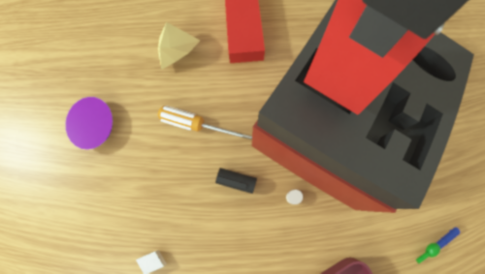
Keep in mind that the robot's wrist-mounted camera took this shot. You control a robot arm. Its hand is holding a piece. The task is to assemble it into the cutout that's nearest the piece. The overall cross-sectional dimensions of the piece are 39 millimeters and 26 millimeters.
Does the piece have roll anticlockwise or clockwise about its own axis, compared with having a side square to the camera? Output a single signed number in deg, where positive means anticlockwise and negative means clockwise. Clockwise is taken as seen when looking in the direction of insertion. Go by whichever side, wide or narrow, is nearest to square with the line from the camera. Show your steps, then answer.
Across its tip, its midline runs from x=313, y=66 to x=366, y=97
Square to the camera, that would run from x=315, y=64 to x=365, y=99
So it's rolled about 4° anticlockwise
Answer: 4

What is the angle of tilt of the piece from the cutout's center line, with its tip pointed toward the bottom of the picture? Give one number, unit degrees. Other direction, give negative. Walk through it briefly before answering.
Tip at x=340, y=82
30 mm back along its center line: x=355, y=59
If it were straight, that would be at x=354, y=62
The difference has a component of 2.8 px toward the top of the picture
At about 1.7 px/mm, that's 2.8 / 1.7 = 1.6 mm
Its tail end leans asin(1.6 / 30) = 3° that way, so its tip points toward the bottom of the picture
Answer: 3

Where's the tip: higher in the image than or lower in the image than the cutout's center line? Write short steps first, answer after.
Tip at x=340, y=82, cutout at x=332, y=80
Gap along the axis ≈ 12.9 mm
Pushed straight in, it lands at x=335, y=89
Its miss has a component of 9.1 px toward the bottom of the picture
Scale that way ≈ 1.41 px/mm
Offset = 9.1 / 1.41 = 6.5 mm
Answer: Lower

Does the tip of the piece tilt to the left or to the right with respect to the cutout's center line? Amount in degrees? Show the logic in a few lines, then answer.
Tip at x=340, y=82
30 mm back along its center line: x=355, y=59
If it were straight, that would be at x=354, y=62
The difference has a component of 1.3 px to the right
At about 1.71 px/mm, that's 1.3 / 1.71 = 0.8 mm
Its tail end leans asin(0.8 / 30) = 2° that way, so its tip points to the left
Answer: Left, 2 degrees
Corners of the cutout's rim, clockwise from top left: x=316, y=47, x=368, y=79, x=349, y=114, x=294, y=80
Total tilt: 3 degrees
